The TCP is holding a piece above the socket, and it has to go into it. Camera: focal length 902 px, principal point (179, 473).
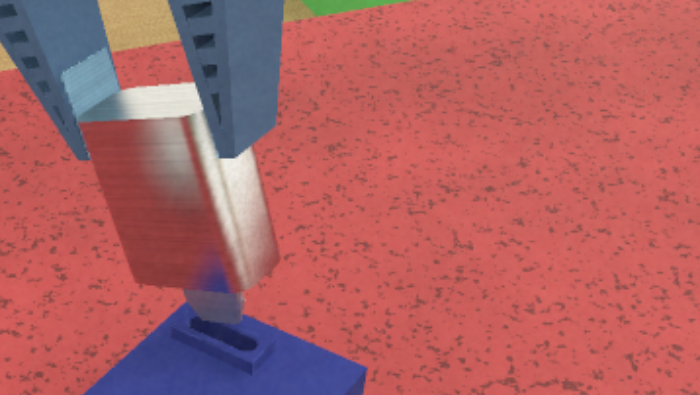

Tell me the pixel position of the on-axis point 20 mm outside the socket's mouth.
(222, 268)
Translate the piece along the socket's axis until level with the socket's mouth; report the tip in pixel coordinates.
(220, 330)
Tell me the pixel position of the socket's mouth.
(222, 332)
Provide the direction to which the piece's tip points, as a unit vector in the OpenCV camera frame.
[0.28, 0.75, 0.59]
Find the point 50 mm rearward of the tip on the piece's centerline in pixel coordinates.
(162, 128)
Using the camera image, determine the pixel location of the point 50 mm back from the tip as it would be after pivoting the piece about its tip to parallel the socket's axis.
(221, 138)
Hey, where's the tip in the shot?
(220, 319)
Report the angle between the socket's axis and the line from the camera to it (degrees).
49°
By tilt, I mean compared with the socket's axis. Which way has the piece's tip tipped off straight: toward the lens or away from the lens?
Toward the lens, by 11°.
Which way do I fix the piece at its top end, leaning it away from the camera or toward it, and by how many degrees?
Toward the camera, 11°
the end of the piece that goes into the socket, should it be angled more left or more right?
left
